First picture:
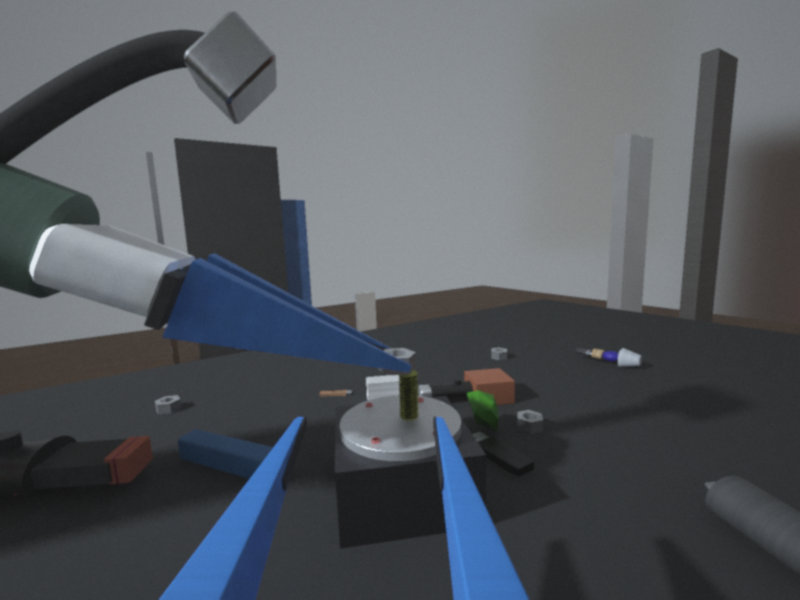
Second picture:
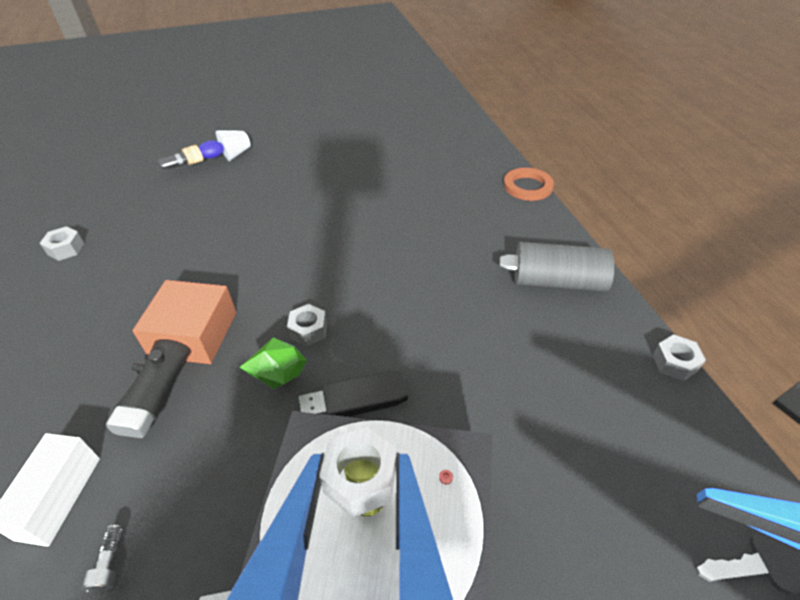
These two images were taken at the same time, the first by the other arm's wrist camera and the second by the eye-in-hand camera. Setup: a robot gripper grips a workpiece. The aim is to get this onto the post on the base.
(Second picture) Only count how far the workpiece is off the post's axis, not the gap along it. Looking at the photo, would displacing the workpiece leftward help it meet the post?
No
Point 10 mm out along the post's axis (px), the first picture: x=407, y=356
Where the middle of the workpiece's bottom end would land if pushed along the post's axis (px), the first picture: x=397, y=374
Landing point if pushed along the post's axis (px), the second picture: x=361, y=483
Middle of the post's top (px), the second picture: x=362, y=461
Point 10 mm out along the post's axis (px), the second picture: x=359, y=445
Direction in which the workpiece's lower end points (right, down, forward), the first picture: [0.00, 0.99, 0.17]
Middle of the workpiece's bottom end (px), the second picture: x=360, y=479
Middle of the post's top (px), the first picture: x=407, y=372
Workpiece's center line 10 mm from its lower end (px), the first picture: x=397, y=353
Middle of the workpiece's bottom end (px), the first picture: x=397, y=369

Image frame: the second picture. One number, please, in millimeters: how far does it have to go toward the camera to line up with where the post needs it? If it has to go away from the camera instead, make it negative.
-7 mm

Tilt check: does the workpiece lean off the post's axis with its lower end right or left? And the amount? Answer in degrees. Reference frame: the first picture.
2° left
